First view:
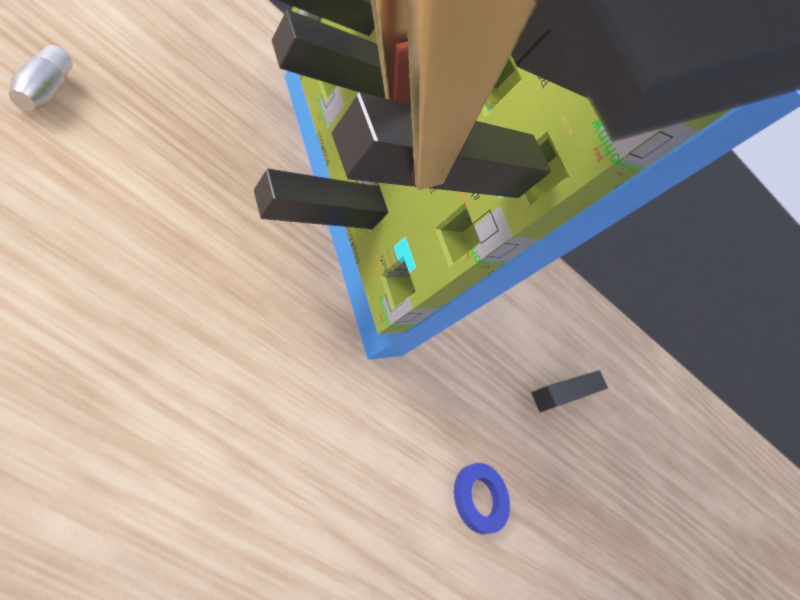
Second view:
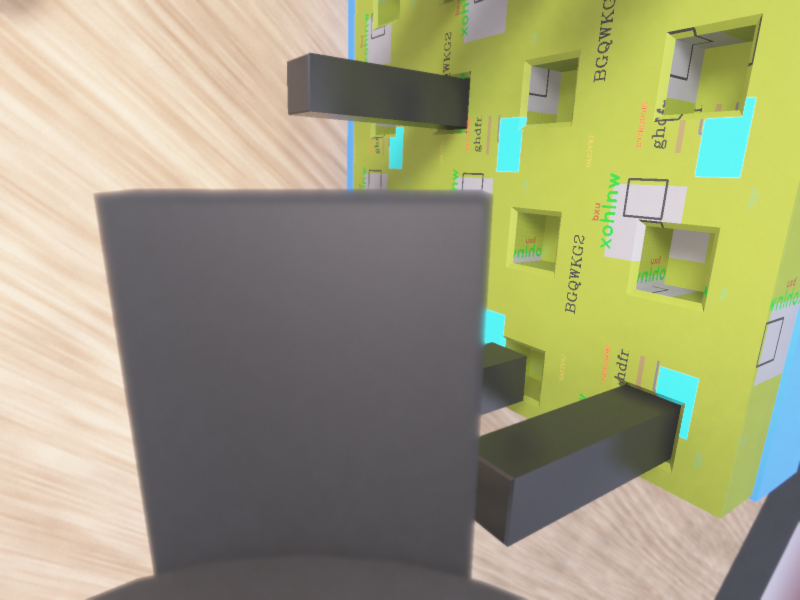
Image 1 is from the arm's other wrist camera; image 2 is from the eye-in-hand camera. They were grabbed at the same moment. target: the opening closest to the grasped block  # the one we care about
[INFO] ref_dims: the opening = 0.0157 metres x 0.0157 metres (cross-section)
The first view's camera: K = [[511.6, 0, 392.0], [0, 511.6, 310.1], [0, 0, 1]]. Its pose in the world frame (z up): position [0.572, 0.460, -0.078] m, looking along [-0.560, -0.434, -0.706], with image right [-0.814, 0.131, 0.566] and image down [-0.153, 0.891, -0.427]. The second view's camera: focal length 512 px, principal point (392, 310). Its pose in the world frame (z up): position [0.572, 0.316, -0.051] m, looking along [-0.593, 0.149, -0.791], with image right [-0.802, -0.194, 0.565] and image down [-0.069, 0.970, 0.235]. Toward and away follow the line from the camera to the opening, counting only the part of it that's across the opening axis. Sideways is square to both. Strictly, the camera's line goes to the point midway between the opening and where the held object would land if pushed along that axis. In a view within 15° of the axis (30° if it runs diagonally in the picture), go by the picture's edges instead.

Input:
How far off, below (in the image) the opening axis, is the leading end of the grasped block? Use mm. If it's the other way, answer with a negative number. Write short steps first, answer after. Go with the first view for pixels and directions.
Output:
Tip at (526, 167), opening at (536, 171)
Gap along the axis ≈ 4.7 mm
Pushed straight in, it lands at (535, 169)
Its miss has a component of 2.1 px toward the top of the picture
Scale that way ≈ 3.15 px/mm
Offset = 2.1 / 3.15 = 0.7 mm
Answer: -0.7

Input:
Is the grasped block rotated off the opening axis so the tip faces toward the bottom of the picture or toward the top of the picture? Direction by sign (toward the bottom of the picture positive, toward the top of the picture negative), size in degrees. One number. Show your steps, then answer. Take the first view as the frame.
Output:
Tip at (526, 167)
50 mm back along its center line: (413, 147)
If it were straight, that would be at (414, 139)
The difference has a component of 8.2 px toward the bottom of the picture
At about 3.92 px/mm, that's 8.2 / 3.92 = 2.1 mm
Its rear end leans asin(2.1 / 50) = 2° that way, so its tip points toward the top of the picture
Answer: -2
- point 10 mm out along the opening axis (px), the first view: (518, 167)
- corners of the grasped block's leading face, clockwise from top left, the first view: (504, 163), (533, 137), (550, 171), (520, 196)
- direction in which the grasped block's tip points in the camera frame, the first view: [0.78, -0.07, 0.63]
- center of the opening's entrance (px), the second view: (518, 370)
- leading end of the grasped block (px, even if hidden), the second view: (508, 370)
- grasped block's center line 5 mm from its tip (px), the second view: (496, 373)
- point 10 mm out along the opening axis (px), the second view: (496, 376)
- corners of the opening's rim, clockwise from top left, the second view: (502, 339), (541, 354), (535, 402), (498, 384)
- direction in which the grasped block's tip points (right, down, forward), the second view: [0.84, -0.15, 0.52]
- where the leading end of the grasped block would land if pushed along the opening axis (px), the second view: (519, 367)
